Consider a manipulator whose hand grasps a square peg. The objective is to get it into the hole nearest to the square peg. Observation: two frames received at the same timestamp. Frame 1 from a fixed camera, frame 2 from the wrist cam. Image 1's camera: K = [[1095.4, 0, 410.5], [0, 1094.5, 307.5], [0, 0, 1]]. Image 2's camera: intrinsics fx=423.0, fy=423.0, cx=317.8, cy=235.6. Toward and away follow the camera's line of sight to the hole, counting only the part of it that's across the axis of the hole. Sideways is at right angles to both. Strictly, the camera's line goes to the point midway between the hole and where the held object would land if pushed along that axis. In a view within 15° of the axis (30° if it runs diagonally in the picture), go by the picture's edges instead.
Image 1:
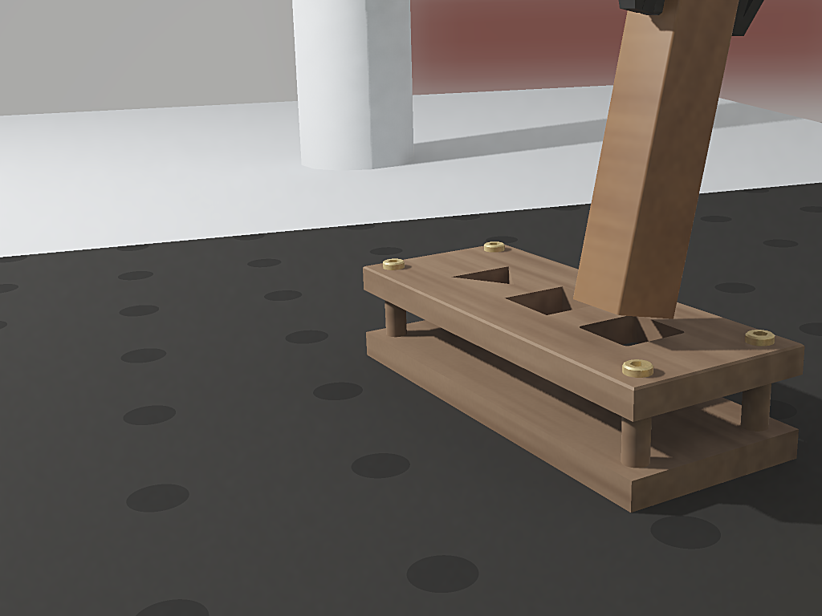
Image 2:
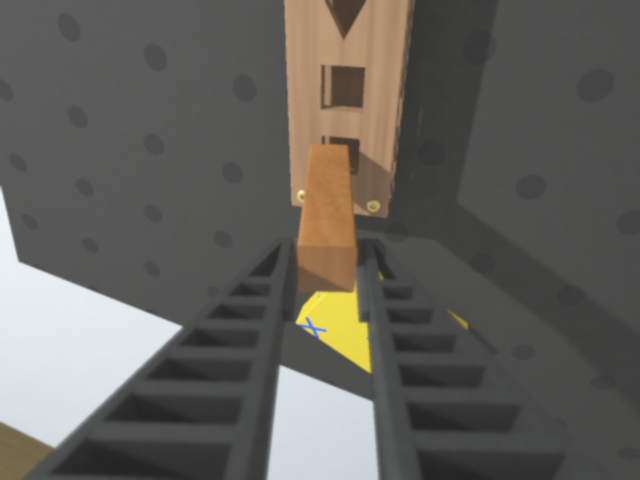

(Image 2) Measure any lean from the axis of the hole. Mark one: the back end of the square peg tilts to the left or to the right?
right
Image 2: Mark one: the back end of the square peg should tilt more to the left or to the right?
left
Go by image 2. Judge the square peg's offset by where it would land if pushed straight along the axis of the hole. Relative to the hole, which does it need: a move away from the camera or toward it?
toward
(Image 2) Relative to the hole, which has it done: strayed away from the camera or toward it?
away
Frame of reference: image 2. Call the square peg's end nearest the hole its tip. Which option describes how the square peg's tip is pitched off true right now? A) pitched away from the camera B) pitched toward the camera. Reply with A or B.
A
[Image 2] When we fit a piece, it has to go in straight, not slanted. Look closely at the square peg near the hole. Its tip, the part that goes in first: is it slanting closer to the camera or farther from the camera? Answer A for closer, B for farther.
B
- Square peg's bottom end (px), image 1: (622, 308)
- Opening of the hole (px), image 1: (631, 329)
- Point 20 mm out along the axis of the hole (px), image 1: (633, 226)
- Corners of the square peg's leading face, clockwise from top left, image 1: (571, 298), (626, 302), (675, 319), (618, 315)
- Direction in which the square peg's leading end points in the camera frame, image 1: [-0.16, 0.97, 0.17]
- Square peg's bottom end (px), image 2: (329, 162)
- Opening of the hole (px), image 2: (339, 155)
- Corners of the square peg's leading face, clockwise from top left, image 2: (310, 144), (348, 144), (346, 179), (310, 179)
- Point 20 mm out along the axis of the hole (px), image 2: (327, 178)
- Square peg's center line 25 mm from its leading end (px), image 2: (328, 193)
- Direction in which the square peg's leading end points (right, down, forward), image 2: [0.03, -0.54, 0.84]
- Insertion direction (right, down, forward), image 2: [0.26, -0.53, 0.81]
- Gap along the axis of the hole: 5 mm
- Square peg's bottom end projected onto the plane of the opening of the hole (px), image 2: (332, 157)
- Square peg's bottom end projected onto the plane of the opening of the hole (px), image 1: (622, 333)
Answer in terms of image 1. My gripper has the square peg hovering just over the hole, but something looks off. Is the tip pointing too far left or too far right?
Too far left.
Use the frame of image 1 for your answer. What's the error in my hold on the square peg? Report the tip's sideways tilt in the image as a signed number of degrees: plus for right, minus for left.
-9.6°
